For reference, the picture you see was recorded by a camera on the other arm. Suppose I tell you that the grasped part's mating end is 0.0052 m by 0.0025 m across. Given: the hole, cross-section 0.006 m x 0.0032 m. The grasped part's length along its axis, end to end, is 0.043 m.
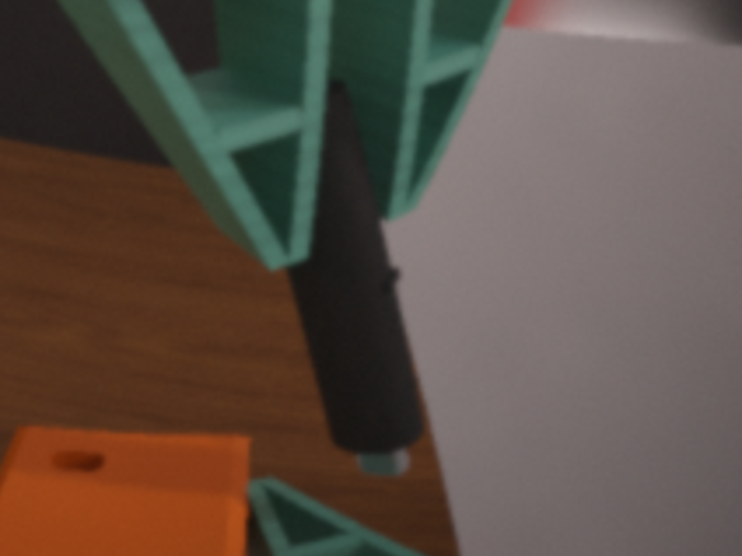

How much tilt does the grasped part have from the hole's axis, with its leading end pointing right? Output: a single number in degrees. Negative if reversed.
15
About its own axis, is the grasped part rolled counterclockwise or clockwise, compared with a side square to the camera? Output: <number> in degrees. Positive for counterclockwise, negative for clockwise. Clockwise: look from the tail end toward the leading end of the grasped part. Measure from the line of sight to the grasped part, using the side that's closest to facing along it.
-30
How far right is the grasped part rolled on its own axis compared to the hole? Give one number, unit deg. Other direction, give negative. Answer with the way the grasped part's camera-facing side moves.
-29
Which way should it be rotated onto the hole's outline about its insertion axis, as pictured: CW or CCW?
CCW
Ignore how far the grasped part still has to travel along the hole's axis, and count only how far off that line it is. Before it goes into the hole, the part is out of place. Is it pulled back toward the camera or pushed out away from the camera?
Pulled back
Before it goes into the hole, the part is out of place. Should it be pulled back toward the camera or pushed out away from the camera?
Pushed out
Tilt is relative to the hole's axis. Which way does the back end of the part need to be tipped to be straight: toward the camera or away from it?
The back end needs to be tipped toward the camera.
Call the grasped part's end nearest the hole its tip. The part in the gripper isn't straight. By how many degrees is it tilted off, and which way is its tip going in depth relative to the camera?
3°, tip toward the camera
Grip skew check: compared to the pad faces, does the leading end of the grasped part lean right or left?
Right
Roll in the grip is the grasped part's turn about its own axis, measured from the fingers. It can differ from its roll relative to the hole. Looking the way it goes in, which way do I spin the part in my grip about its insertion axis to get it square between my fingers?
Clockwise
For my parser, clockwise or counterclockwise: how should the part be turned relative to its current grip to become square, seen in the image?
clockwise
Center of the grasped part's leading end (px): (384, 467)
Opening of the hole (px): (77, 460)
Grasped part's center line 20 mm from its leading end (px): (350, 319)
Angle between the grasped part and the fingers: 16 degrees
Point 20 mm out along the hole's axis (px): (65, 316)
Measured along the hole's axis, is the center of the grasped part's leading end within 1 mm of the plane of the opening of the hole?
Yes
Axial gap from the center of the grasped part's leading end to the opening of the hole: 0.8 mm
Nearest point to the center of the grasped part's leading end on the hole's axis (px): (77, 456)
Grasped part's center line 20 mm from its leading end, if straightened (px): (406, 314)
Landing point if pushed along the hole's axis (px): (383, 472)
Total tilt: 15 degrees
